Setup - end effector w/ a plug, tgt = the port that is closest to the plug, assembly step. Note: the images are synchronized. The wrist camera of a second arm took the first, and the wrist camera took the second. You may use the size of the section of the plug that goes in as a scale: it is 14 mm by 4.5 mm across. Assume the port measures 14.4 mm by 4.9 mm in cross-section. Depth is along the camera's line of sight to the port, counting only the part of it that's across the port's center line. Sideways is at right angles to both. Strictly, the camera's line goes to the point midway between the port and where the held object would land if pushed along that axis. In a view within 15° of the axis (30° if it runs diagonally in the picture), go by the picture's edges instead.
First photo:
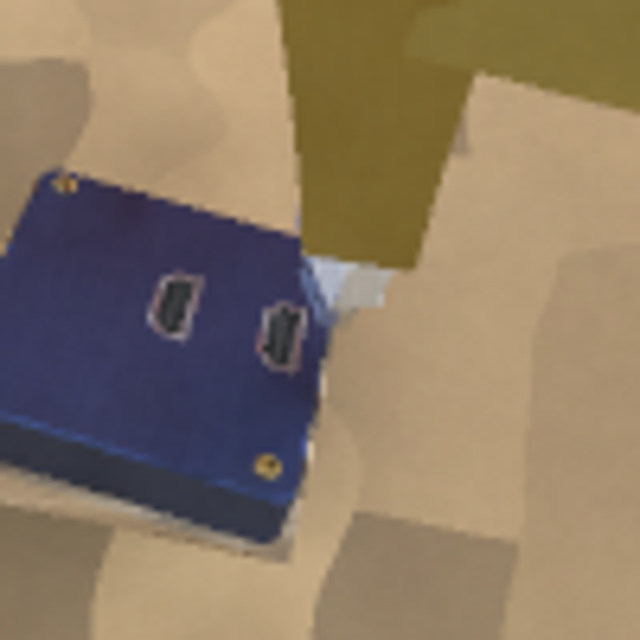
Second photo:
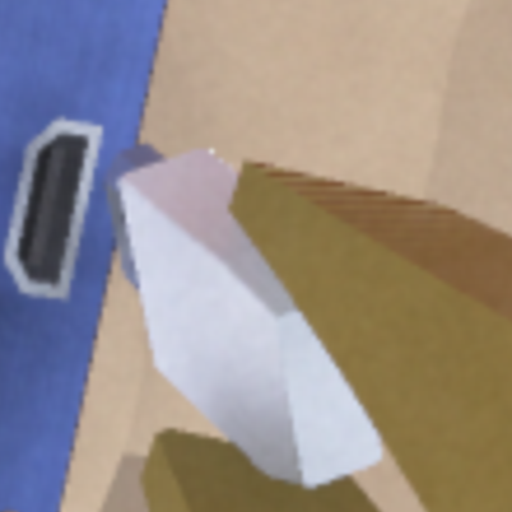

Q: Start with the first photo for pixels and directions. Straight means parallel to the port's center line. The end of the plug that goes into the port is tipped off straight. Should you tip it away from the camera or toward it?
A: toward
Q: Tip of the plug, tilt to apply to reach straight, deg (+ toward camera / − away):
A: 11°
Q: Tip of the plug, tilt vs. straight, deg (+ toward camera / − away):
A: -11°
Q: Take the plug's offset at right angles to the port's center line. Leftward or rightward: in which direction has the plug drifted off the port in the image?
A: Rightward
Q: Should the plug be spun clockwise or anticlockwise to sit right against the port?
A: clockwise
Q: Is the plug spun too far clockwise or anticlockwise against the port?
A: anticlockwise
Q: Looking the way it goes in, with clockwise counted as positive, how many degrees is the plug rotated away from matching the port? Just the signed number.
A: -29
